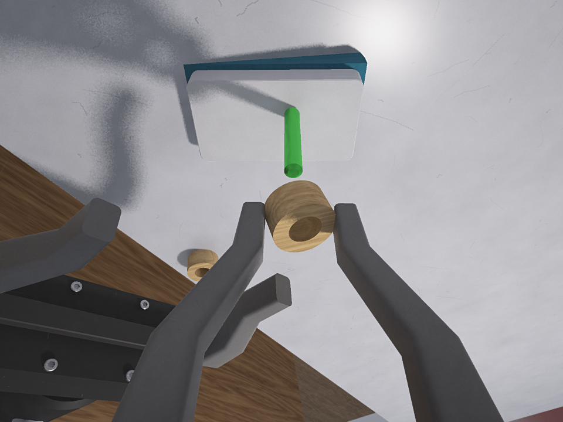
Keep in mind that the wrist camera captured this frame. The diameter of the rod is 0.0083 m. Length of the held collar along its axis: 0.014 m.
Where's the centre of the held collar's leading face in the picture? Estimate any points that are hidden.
(293, 204)
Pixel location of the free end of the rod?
(293, 173)
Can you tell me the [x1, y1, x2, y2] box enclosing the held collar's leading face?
[263, 179, 322, 227]
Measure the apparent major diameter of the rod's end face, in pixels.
12 px
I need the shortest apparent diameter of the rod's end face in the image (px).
9 px
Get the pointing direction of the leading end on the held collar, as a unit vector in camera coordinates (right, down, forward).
[-0.29, -0.66, 0.69]
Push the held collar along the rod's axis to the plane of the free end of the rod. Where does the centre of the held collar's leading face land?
(292, 178)
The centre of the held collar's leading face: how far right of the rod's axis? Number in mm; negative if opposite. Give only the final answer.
-0.3
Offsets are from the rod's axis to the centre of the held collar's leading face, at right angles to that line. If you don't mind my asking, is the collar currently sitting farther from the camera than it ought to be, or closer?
farther
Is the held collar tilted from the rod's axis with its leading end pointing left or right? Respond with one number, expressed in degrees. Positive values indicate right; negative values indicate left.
-17.4
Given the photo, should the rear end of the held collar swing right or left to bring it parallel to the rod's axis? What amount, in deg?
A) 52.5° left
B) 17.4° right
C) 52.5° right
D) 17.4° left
D
